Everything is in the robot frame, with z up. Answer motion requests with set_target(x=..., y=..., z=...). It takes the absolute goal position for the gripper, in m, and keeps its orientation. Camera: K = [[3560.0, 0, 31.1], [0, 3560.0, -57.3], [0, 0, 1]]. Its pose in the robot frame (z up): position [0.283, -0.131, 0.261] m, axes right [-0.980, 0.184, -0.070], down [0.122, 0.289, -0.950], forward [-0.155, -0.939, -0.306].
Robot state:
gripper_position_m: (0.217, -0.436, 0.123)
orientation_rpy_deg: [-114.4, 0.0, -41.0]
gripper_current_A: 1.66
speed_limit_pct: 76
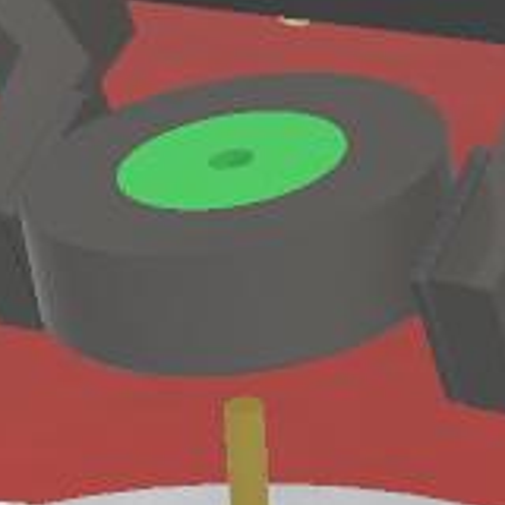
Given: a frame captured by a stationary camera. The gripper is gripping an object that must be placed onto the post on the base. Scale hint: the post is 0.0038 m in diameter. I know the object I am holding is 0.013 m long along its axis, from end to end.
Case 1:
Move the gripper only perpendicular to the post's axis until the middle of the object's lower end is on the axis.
set_target(x=0.218, y=-0.438, z=0.123)

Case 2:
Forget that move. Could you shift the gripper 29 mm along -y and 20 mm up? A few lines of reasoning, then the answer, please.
Now at (0.217, -0.436, 0.123)
Move by (0.000, -0.029, 0.020)
x: 0.217 + 0.000 = 0.217
y: -0.436 - 0.029 = -0.465
z: 0.123 + 0.020 = 0.143
Final answer: set_target(x=0.217, y=-0.465, z=0.143)
